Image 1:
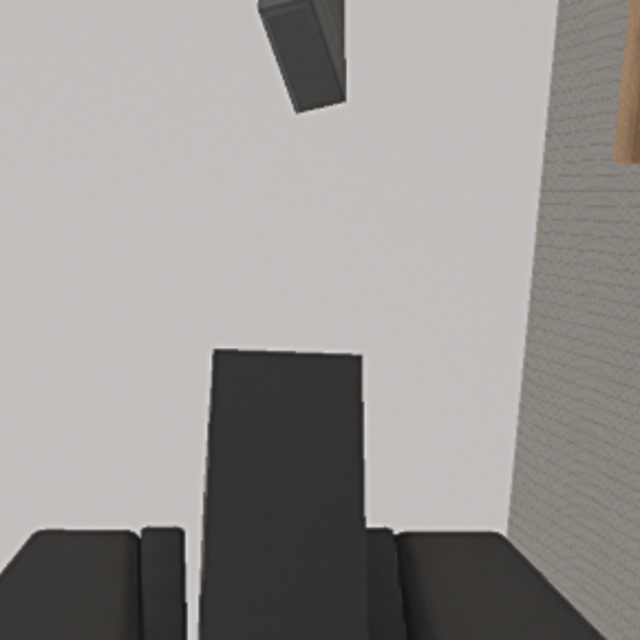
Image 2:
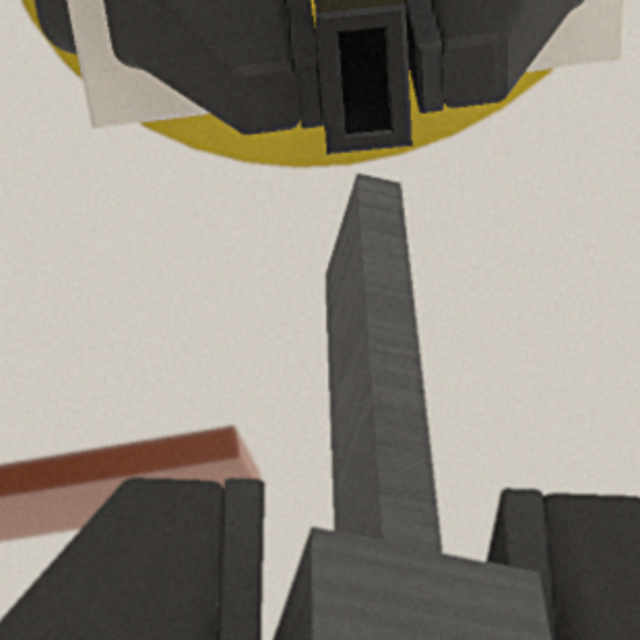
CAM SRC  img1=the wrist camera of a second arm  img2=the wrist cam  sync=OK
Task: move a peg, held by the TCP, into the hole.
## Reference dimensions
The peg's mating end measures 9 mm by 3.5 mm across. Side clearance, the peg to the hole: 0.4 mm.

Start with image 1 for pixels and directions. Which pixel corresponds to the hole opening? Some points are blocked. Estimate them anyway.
[278, 425]

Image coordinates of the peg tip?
[303, 61]

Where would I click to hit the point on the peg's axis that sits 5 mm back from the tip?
[303, 10]

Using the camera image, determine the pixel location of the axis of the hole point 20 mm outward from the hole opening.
[281, 175]

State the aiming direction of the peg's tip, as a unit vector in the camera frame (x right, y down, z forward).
[-0.08, 0.83, -0.55]

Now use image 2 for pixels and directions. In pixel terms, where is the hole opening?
[364, 83]

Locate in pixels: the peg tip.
[362, 227]

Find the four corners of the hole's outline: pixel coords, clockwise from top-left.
[337, 33], [385, 28], [391, 131], [345, 135]

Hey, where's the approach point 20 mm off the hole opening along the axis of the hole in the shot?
[373, 185]

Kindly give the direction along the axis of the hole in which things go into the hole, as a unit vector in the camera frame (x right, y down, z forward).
[0.04, -0.63, 0.78]

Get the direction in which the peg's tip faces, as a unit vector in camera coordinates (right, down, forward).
[0.04, -0.63, 0.78]

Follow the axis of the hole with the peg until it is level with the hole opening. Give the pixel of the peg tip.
[350, 71]

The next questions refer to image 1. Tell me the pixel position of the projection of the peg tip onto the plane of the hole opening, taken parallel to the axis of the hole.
[301, 413]

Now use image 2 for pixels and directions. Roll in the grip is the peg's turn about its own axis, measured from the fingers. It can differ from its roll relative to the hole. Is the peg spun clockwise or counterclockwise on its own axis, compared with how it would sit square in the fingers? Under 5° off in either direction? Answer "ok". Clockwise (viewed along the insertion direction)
clockwise

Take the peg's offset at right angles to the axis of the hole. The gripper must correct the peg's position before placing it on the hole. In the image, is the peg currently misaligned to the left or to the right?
To the left

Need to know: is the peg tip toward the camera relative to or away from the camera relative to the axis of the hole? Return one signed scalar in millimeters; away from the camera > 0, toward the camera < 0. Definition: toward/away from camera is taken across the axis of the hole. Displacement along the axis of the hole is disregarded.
-1

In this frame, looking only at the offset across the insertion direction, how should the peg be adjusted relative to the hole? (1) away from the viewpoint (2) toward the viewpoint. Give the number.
1

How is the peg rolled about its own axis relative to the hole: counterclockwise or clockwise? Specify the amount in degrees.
clockwise, 20°
